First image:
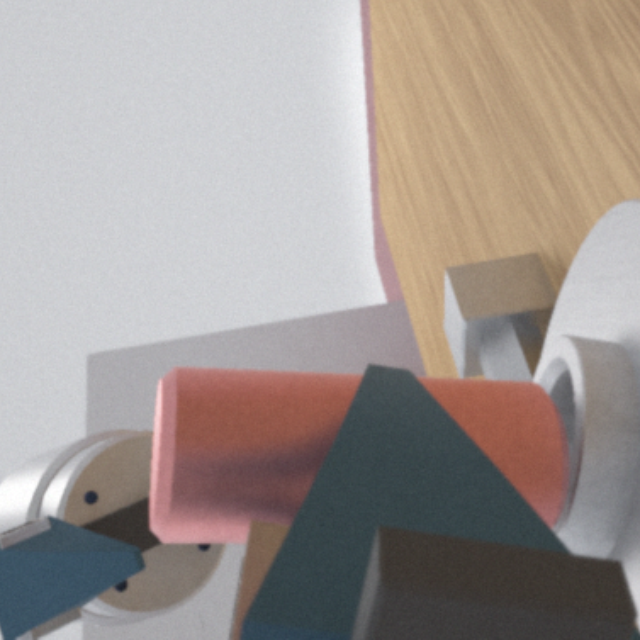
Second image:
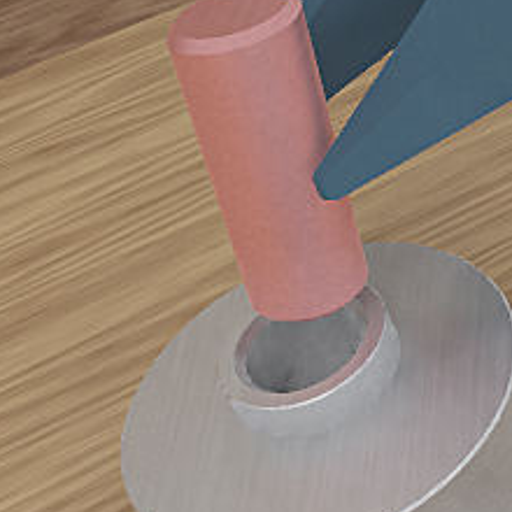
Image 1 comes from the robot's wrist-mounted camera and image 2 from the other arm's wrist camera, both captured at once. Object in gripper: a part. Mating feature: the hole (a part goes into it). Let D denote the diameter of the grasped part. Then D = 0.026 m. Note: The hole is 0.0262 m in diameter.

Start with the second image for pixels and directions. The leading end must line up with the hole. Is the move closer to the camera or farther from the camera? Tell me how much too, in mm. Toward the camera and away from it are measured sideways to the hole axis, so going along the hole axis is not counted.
closer, 8 mm
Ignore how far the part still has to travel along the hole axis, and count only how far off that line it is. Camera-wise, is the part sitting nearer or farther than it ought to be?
farther
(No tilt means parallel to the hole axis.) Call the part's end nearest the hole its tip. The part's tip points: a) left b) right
a
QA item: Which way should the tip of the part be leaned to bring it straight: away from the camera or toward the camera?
The tip should be leaned 5° away from the camera.
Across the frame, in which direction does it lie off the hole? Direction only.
right
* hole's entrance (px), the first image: (547, 442)
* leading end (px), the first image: (540, 461)
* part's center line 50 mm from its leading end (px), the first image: (236, 454)
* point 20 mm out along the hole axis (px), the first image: (435, 425)
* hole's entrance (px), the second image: (299, 339)
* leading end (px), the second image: (310, 291)
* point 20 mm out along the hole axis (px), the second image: (263, 270)
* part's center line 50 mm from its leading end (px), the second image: (247, 72)
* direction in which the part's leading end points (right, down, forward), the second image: [0.23, 0.72, 0.65]
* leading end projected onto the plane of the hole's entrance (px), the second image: (316, 303)
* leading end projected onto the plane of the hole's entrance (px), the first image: (562, 465)
